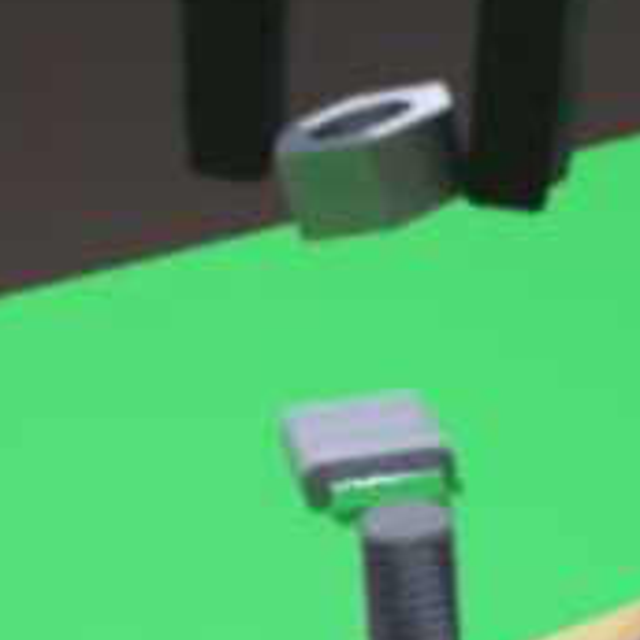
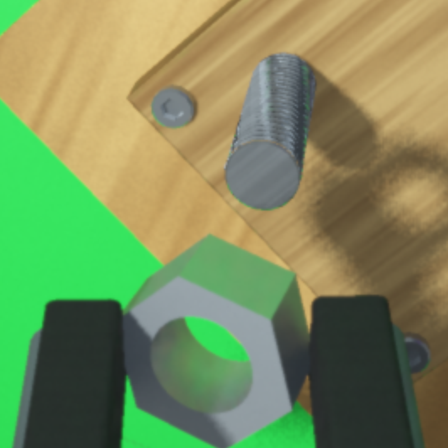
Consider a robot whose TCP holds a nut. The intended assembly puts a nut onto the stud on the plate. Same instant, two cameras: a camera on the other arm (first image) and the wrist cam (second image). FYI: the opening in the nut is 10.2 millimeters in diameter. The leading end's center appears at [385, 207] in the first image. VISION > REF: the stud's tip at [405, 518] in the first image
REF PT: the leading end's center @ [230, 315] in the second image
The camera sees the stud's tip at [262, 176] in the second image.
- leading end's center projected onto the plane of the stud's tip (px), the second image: [262, 176]
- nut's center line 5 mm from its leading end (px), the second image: [213, 344]
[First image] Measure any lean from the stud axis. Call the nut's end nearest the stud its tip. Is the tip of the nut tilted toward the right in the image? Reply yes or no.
yes
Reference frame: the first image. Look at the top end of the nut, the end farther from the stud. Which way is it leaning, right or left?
Left
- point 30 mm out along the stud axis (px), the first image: [385, 223]
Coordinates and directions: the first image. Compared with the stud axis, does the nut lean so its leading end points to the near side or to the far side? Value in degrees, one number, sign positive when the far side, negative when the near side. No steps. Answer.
-1.1
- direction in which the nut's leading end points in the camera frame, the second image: [0.33, -0.27, 0.90]
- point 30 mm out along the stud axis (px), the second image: [232, 307]
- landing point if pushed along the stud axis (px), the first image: [406, 518]
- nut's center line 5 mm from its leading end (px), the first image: [370, 156]
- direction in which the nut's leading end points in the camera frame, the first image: [0.29, 0.88, 0.37]
